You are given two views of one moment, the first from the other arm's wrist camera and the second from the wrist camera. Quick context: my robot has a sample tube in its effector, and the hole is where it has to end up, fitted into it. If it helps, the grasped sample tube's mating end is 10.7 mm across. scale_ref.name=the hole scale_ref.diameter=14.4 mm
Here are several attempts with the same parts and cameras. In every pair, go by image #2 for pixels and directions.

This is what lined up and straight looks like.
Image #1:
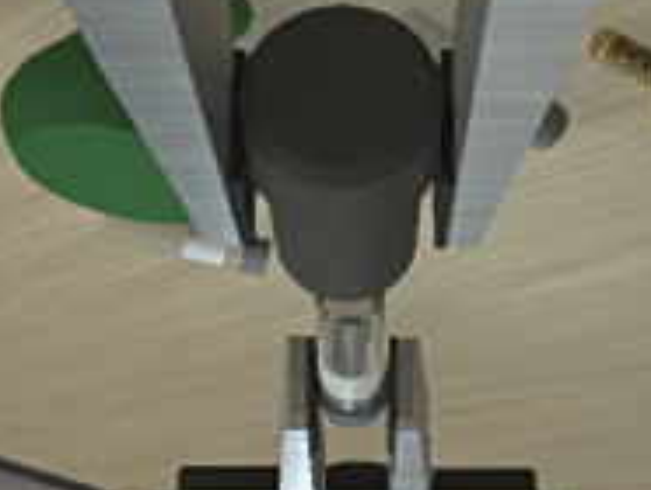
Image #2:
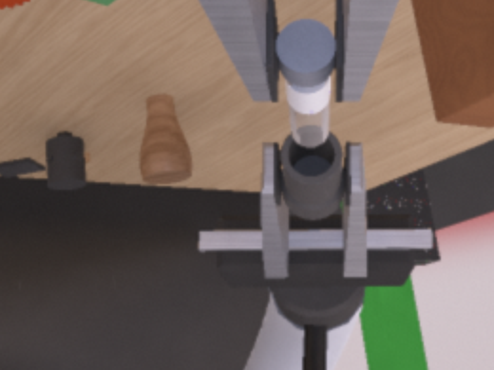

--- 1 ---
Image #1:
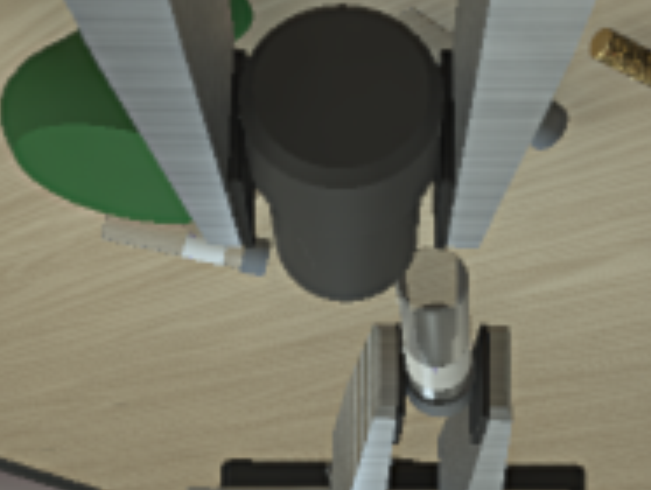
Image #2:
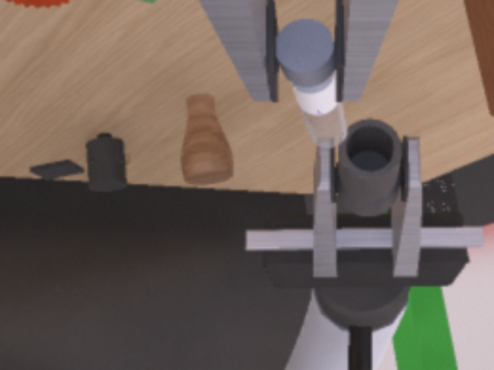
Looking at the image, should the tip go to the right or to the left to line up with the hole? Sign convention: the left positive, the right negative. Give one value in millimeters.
-12.0
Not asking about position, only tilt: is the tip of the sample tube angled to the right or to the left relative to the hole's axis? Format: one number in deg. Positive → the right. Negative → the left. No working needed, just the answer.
+4
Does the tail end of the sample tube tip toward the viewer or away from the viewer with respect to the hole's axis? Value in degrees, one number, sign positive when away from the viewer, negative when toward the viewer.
0
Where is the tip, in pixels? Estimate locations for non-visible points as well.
(328, 131)
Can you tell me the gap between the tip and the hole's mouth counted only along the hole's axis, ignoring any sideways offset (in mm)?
15.9

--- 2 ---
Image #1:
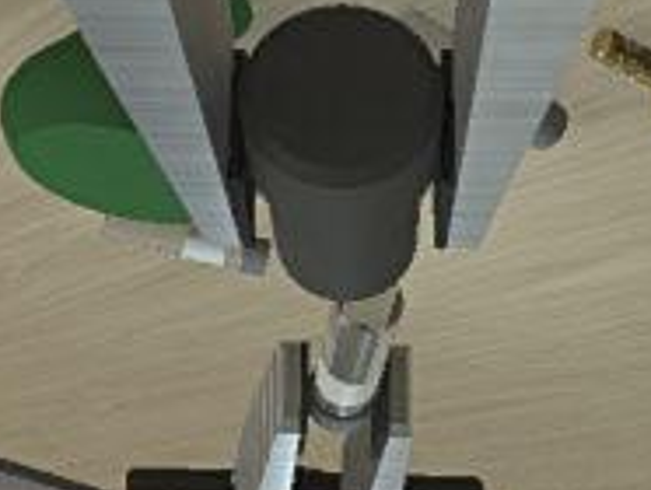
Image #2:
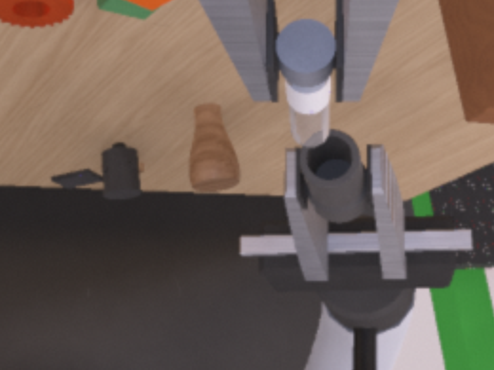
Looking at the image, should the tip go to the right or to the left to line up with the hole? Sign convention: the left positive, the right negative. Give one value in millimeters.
-2.9
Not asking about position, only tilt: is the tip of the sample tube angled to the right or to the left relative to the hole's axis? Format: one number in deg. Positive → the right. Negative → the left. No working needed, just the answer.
-5
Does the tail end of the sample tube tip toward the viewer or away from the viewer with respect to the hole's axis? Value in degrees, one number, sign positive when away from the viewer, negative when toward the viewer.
-2
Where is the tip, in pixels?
(310, 129)
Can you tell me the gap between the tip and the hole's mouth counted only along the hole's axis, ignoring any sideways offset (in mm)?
25.7

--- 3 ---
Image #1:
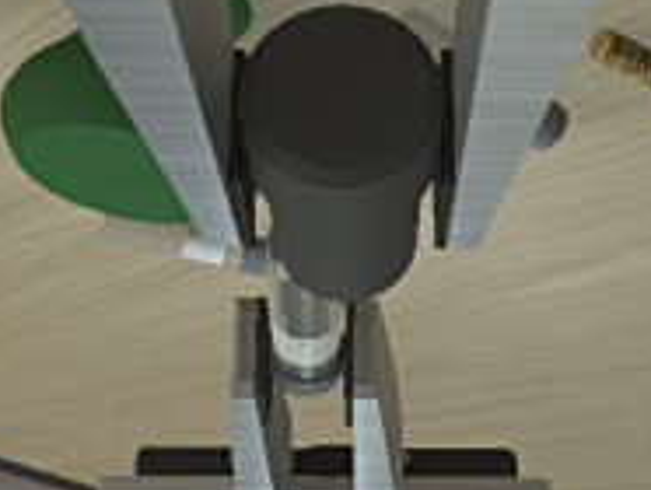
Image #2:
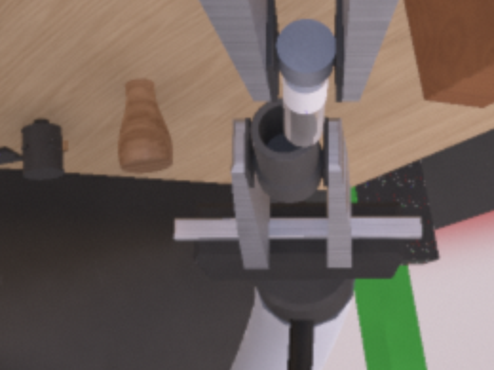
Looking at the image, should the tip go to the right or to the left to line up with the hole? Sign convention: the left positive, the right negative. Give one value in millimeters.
+5.3
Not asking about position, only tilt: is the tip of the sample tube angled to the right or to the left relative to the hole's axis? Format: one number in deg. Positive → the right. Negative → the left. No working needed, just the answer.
-2
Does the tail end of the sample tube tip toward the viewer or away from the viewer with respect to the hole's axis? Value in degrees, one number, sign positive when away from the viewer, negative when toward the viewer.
0
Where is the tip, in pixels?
(303, 129)
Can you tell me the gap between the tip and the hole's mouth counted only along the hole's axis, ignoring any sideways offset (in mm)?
0.3

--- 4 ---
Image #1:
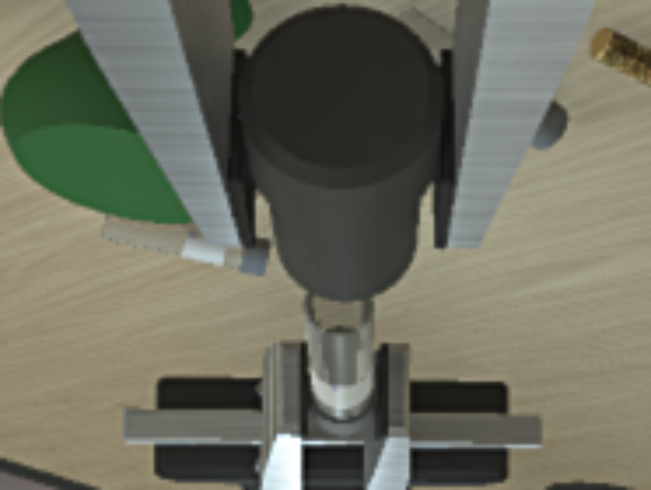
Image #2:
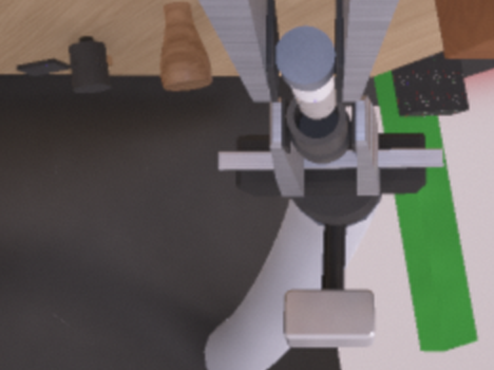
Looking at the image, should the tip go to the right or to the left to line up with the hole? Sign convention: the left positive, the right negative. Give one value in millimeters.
+1.6
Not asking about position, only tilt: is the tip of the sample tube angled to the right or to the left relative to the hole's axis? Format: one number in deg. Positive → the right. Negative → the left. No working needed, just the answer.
0
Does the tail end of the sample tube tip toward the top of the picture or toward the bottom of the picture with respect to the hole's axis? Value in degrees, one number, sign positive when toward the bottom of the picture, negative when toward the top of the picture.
0
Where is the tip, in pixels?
(317, 100)
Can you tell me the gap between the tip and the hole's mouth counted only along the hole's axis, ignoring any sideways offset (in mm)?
27.0

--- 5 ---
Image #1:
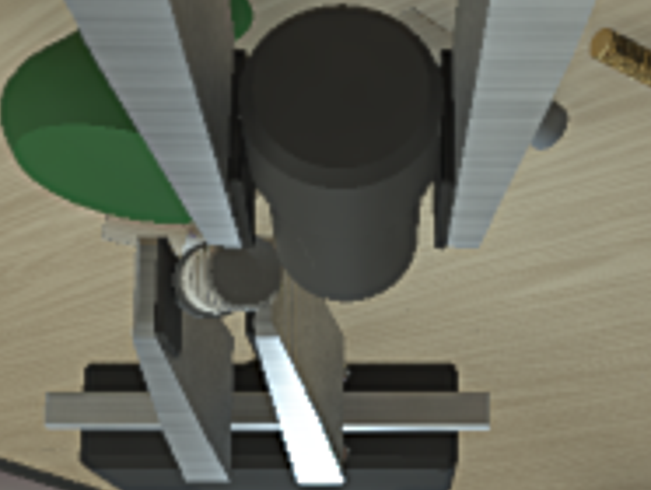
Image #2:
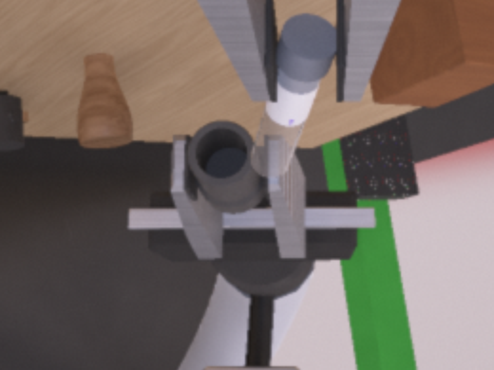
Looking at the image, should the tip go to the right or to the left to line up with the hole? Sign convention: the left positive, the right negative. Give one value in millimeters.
+13.5
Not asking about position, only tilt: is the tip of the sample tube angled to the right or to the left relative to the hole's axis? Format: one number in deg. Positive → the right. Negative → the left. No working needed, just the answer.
-11
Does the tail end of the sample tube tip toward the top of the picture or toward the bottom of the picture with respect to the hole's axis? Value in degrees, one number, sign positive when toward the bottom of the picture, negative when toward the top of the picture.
-18
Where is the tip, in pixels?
(269, 162)
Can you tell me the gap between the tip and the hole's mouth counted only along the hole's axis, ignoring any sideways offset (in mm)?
4.2
